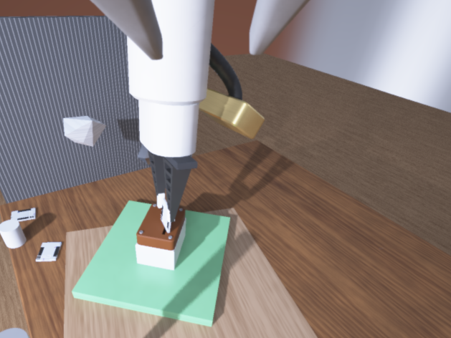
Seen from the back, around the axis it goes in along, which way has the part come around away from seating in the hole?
Counterclockwise
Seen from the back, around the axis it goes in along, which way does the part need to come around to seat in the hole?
Clockwise
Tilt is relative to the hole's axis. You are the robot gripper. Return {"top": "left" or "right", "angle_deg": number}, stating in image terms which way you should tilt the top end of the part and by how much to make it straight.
{"top": "left", "angle_deg": 5}
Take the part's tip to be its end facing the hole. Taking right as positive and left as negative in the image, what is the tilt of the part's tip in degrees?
-5°
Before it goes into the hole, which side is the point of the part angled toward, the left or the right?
It's angled toward the left.
